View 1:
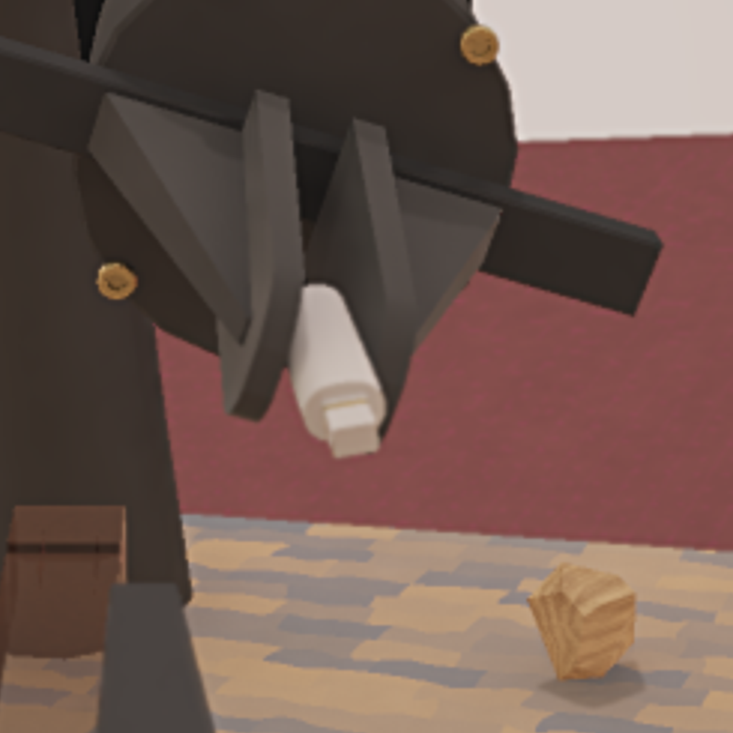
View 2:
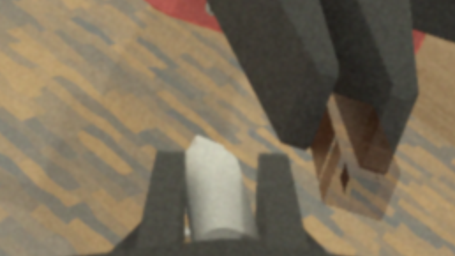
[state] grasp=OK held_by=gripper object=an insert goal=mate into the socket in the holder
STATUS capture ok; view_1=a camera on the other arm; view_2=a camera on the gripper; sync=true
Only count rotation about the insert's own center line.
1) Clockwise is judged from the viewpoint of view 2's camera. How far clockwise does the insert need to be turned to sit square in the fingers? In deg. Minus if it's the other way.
-25

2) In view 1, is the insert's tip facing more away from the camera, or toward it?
toward
